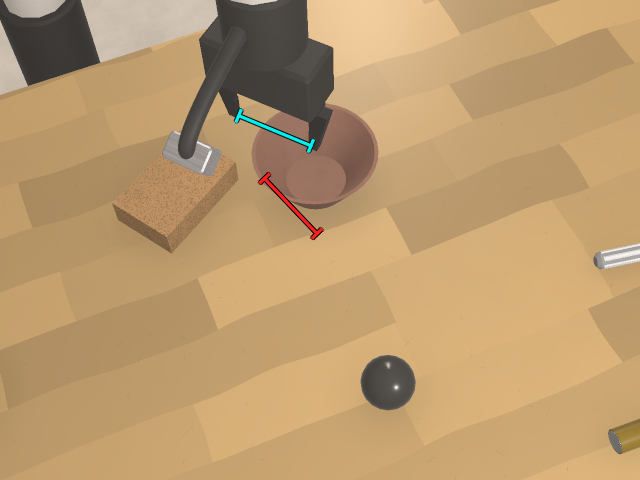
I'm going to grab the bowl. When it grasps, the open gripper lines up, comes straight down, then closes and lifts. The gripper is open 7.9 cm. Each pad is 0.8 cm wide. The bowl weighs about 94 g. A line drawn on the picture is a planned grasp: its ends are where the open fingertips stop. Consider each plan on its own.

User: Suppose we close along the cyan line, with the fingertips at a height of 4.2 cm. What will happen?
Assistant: It swings in the fingers, since they grip too far from its center of mass.

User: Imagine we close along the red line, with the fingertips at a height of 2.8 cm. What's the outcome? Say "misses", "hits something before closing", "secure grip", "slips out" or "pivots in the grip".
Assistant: hits something before closing

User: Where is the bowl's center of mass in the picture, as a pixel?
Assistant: (315, 168)
